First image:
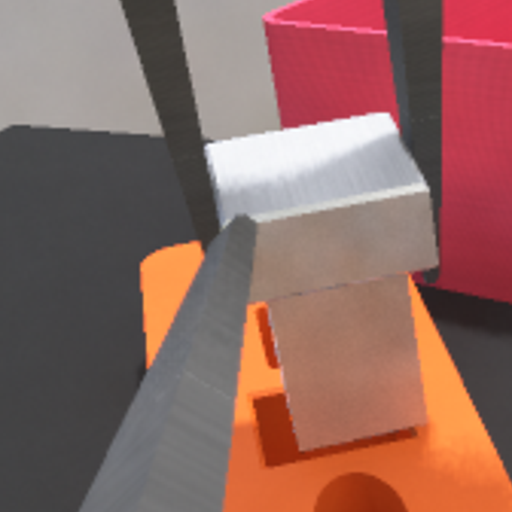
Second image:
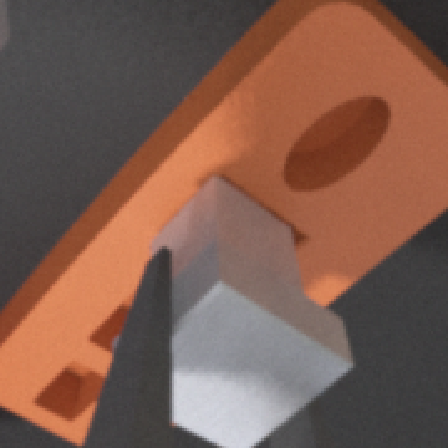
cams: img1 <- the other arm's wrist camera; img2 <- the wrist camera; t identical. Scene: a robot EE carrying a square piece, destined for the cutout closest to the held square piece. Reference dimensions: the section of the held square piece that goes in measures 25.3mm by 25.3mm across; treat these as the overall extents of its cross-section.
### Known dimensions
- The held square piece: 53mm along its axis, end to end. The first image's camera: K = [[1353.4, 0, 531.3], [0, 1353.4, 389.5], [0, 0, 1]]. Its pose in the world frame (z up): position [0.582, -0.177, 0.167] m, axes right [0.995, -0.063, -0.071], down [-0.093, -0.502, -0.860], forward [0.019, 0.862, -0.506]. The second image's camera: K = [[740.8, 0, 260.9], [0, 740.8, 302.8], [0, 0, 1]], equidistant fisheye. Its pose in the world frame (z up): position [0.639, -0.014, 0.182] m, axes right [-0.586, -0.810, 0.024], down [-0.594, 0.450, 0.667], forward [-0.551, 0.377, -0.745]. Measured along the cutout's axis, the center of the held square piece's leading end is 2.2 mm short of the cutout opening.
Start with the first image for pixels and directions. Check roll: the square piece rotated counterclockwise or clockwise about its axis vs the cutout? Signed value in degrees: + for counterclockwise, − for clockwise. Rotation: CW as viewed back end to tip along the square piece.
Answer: 0
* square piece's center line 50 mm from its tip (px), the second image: [230, 371]
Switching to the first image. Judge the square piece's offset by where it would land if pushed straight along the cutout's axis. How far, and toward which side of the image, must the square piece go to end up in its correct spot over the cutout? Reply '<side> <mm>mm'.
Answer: left 5.2mm
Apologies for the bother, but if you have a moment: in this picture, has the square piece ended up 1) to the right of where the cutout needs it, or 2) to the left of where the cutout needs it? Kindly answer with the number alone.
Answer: 1
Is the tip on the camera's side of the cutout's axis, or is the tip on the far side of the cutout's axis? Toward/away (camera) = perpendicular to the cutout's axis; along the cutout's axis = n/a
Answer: camera's side
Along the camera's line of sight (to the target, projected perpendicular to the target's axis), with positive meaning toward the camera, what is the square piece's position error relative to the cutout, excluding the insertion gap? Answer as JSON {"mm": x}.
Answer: {"mm": 2.1}
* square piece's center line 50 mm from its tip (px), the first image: [313, 178]
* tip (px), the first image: [354, 405]
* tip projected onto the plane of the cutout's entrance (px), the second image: [220, 227]
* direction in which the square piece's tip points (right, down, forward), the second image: [-0.08, -0.64, 0.77]
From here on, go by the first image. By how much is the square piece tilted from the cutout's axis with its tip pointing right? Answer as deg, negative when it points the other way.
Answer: 1
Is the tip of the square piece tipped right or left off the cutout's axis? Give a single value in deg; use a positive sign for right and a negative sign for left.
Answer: 1
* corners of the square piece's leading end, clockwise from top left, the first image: [287, 387], [399, 363], [423, 424], [304, 451]
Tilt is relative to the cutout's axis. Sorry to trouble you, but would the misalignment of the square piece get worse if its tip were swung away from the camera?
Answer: Yes
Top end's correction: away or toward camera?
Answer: away
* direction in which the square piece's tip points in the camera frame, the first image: [0.07, 0.82, 0.57]
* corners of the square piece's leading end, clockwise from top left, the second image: [214, 176], [285, 226], [226, 283], [156, 239]
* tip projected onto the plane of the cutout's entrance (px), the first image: [355, 415]
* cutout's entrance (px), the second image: [229, 243]
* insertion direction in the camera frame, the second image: [-0.02, -0.67, 0.74]
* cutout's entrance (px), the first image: [329, 414]
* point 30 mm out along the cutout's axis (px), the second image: [228, 321]
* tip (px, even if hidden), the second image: [220, 232]
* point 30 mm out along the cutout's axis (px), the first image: [306, 280]
